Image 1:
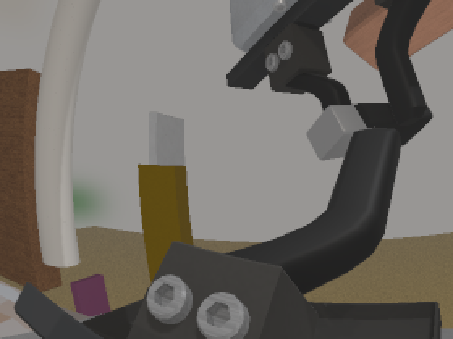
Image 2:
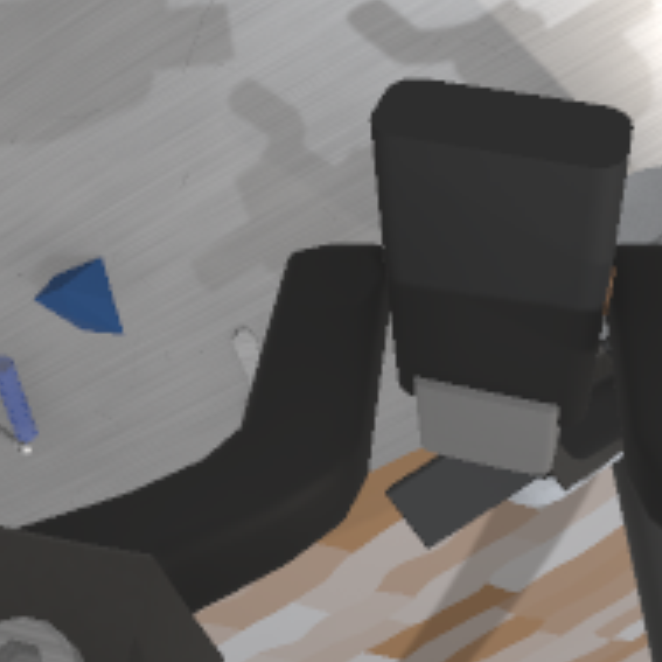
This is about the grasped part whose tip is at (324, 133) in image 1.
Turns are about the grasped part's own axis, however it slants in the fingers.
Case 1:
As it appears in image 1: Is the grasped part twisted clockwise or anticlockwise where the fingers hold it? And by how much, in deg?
anticlockwise, 14°
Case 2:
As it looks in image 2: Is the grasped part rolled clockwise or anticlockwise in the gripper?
clockwise
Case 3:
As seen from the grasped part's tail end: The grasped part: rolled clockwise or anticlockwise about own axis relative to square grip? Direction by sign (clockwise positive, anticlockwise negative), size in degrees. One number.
14
